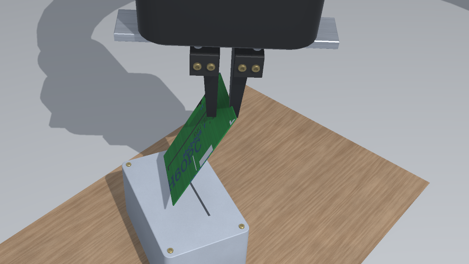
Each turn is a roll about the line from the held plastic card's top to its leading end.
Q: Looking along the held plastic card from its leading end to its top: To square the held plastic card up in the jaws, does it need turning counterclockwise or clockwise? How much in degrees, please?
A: Counterclockwise, 13°
